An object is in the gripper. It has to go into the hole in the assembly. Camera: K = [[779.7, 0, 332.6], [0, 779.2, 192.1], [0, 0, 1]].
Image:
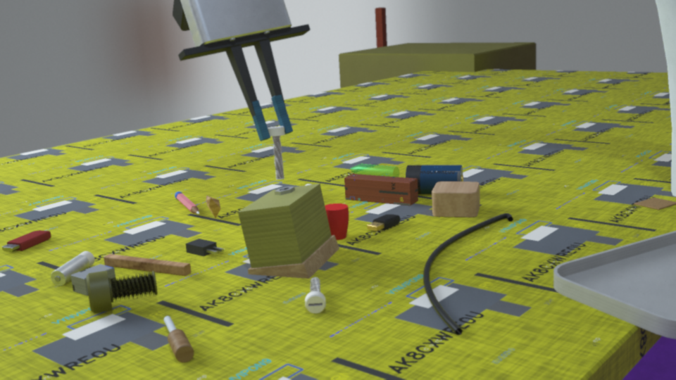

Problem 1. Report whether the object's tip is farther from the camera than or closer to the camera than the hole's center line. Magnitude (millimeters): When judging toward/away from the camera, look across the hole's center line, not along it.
Can't tell exactly from this view: somewhere between 2.0 mm closer and 19.0 mm farther. A closer look or another angle would help.
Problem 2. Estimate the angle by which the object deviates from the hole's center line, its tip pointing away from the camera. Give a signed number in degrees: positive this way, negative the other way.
-3
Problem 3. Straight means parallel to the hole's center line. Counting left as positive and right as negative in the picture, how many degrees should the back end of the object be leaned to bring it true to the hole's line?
7°
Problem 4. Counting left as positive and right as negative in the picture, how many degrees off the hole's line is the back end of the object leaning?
-7°
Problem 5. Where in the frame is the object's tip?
[280, 178]
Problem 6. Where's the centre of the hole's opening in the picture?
[284, 189]
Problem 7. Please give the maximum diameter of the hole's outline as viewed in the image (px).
11 px
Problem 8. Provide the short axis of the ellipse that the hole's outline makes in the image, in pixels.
2 px
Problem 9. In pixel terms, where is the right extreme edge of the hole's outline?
[289, 187]
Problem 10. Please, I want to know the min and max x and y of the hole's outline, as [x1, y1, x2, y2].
[279, 187, 289, 190]
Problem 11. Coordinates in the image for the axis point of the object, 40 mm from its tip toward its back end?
[276, 134]
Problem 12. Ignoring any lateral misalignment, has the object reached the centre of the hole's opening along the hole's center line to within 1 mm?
no
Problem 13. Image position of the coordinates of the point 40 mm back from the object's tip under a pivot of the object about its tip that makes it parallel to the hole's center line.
[270, 135]
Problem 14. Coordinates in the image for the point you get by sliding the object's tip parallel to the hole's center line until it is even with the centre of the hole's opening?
[282, 188]
